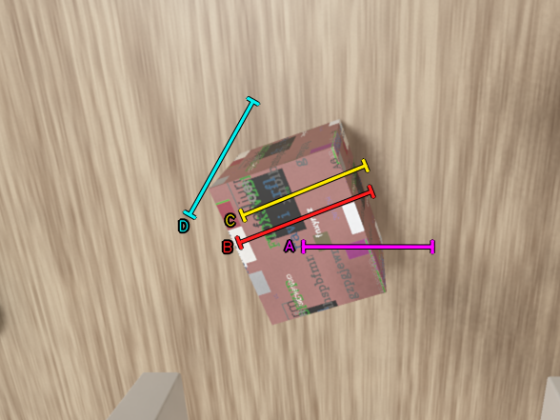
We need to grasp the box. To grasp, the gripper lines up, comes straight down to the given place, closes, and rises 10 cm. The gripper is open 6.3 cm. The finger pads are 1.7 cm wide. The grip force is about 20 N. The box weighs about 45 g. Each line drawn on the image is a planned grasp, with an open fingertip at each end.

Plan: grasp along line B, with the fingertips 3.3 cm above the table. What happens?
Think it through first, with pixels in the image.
Open fingertips: (239, 242) and (371, 191)
Way in: clear.
The fingers overlap it by 2.1 cm from their tips.
Width at the pads: 5.1 cm
Once gripped, the pads press on it head-on.
Weight: about 45 g
Center of mass: (307, 217), 0.3 cm horizontally from the middle of where it's gripped
The pads can hold that.
Answer: It's held firmly, and lifts cleanly.
